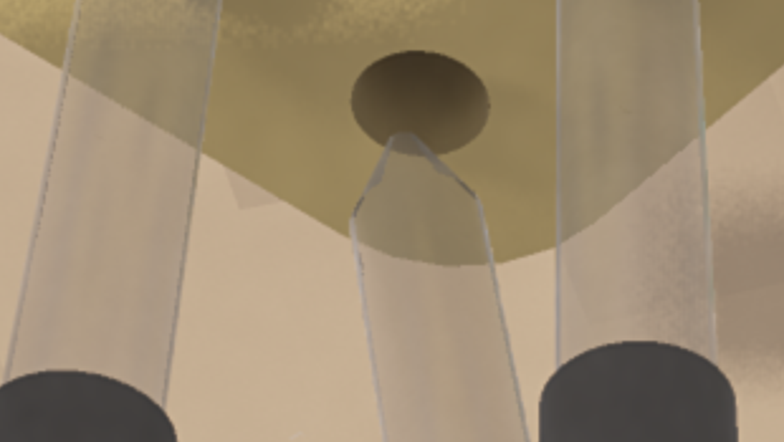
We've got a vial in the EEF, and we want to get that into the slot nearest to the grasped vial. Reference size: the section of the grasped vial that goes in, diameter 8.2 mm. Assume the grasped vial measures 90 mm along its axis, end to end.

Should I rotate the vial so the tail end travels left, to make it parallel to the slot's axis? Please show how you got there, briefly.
Tip at (403, 144)
20 mm back along its center line: (443, 368)
If it were straight, that would be at (389, 377)
The difference has a component of 53.6 px right
At about 17.39 px/mm, that's 53.6 / 17.39 = 3.1 mm
Its tail end leans asin(3.1 / 20) = 9° that way, so its tip points left
Answer: Yes
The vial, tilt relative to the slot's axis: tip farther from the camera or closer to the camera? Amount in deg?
Farther, 2°
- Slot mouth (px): (420, 104)
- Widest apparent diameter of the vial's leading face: 33 px
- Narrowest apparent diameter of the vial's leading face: 25 px
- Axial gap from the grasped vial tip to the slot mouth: 4.2 mm
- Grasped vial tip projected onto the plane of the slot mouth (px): (405, 101)
